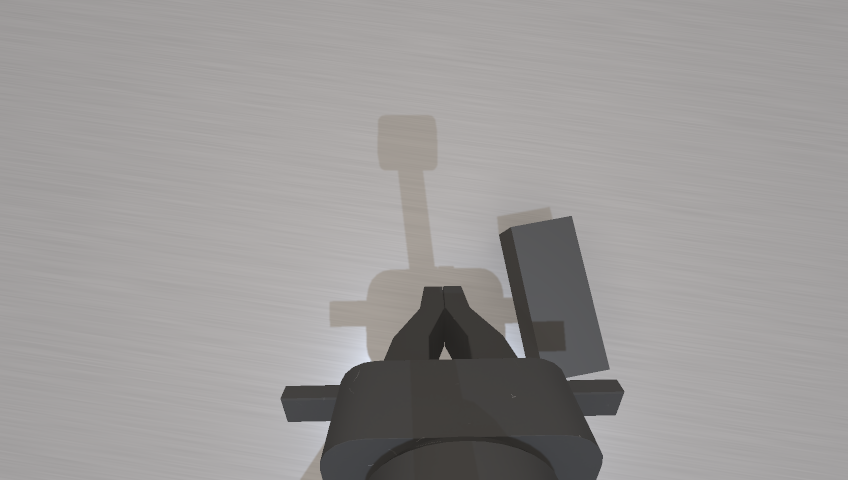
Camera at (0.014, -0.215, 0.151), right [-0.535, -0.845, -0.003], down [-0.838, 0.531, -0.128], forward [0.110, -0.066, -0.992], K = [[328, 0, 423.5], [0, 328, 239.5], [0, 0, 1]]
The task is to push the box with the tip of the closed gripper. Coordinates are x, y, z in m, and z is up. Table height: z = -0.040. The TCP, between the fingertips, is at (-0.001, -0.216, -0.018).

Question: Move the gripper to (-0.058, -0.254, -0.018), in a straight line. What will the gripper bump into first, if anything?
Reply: The box
